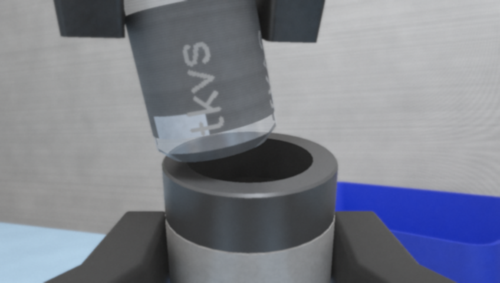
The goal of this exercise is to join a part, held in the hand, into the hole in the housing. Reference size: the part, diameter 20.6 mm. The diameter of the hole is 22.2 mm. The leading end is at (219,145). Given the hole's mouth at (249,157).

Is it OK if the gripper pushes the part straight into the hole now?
Not yet. Swing the part's back end 10° to the right and 5° nearer to the camera, pivoting on its leading end. Move the part 5.3 mm to the right and 1.6 mm further from the camera. Then push it straight in.
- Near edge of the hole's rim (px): (252,182)
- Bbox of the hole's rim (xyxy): [186, 137, 313, 182]
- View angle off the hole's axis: 69°
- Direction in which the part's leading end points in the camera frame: [0.19, 0.95, 0.24]
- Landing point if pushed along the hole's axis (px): (219,160)
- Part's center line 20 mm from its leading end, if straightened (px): (216,24)
